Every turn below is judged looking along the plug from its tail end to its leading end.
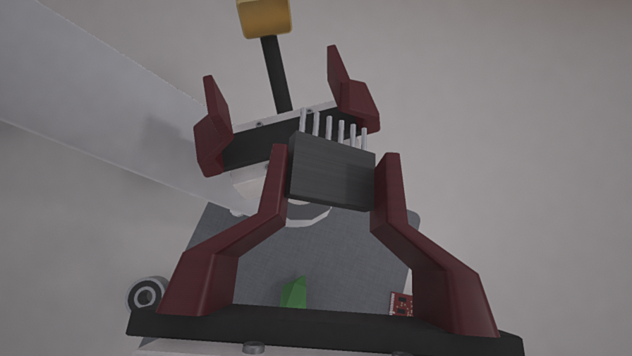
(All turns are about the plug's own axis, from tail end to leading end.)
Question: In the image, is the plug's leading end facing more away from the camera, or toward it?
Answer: Away
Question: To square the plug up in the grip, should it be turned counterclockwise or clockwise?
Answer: Counterclockwise
